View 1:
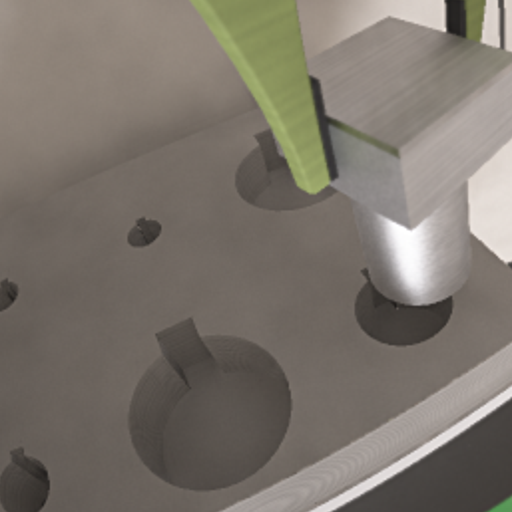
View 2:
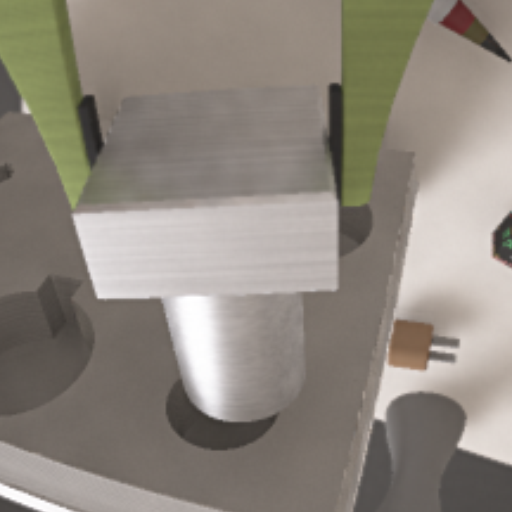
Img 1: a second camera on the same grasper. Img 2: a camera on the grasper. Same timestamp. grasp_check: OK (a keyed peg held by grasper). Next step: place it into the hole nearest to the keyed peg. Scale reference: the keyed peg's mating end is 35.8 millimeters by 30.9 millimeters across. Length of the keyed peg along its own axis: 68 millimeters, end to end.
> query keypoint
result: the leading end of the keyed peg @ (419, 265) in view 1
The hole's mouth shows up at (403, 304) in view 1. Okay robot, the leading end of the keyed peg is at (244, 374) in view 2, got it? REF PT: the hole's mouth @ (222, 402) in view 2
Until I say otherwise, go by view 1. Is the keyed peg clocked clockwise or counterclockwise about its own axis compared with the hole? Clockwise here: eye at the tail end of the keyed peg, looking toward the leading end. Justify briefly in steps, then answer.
Across its leading end, its midline runs from (387, 296) to (449, 236)
Matched to the hole, that would run from (379, 288) to (458, 243)
So it's rolled about 16° counterclockwise
So: Counterclockwise
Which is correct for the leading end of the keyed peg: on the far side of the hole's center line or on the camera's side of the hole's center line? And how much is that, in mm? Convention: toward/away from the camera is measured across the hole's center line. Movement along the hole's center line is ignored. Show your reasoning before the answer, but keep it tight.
View 1: leading end at (419, 265), hole at (403, 304)
View 2: leading end at (244, 374), hole at (222, 402)
Let g be the gap along the axis, d the offset away from view 1's camera, and s the offset to the right in view 1
s ≈ 6.8 mm
In view 1 it looks 11.0 mm out along the axis: 0.59 g + 0.8 d - 0.03 s = 11.0
In view 2 it looks 6.5 mm across the axis (right is positive): 0.8 d + 0.6 s = 6.5
Solving: g = 14.9 mm, d = 3.0 mm
So: 3.0 mm to the far side
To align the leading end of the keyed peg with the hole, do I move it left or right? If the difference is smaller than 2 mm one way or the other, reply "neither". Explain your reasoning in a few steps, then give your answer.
Leading end at (419, 265), hole at (403, 304)
Gap along the axis ≈ 14.6 mm
Pushed straight in, it lands at (423, 294)
Its miss has a component of 21.4 px right
Scale that way ≈ 3.15 px/mm
Offset = 21.4 / 3.15 = 6.8 mm
So: Left
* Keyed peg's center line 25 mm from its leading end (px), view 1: (411, 206)
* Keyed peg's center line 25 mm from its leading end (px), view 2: (233, 303)
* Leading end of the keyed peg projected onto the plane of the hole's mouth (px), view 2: (248, 409)
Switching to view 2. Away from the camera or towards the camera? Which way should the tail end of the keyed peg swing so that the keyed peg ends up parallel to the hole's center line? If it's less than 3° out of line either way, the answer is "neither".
neither
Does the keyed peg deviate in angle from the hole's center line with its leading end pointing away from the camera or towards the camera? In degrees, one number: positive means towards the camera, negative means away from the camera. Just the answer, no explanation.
0
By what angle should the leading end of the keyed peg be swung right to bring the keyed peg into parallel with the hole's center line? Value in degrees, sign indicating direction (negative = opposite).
-1
